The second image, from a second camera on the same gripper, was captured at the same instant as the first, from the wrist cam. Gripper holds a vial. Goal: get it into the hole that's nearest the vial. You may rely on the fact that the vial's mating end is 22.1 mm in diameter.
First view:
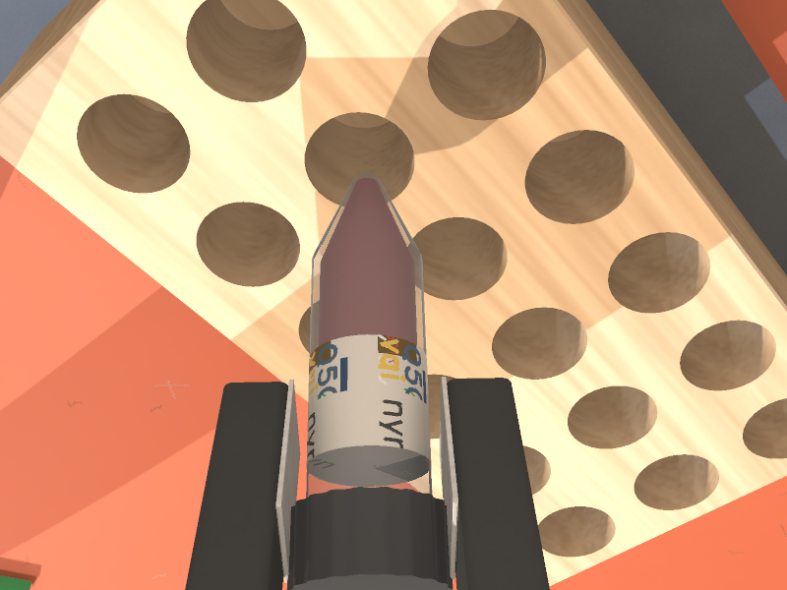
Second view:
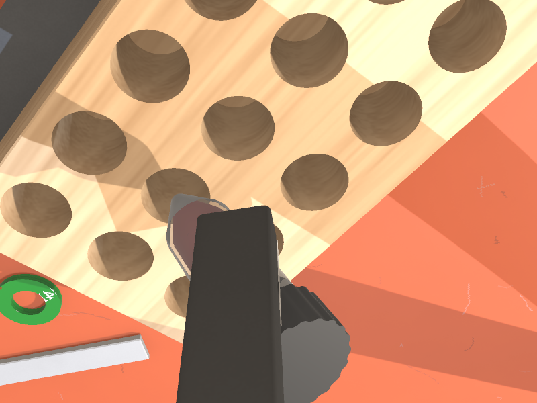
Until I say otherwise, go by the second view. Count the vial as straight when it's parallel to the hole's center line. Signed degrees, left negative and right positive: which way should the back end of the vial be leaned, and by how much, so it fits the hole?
-21°

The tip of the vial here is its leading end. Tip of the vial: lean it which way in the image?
Right

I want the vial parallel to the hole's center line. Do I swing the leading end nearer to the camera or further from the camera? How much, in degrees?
Nearer, 8°

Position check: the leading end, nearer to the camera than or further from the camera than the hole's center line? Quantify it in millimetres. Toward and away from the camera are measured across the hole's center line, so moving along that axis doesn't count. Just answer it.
Nearer, 2 mm
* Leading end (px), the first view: (366, 181)
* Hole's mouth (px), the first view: (359, 162)
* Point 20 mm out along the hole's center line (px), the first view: (357, 213)
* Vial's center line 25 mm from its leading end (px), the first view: (367, 284)
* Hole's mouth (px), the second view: (175, 197)
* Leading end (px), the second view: (179, 201)
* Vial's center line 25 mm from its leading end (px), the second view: (206, 238)
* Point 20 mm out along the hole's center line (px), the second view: (172, 233)
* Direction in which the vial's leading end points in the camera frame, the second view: [-0.44, -0.46, 0.77]
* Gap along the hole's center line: 5 mm
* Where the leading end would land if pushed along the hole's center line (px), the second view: (179, 192)
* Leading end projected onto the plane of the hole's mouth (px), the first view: (367, 169)
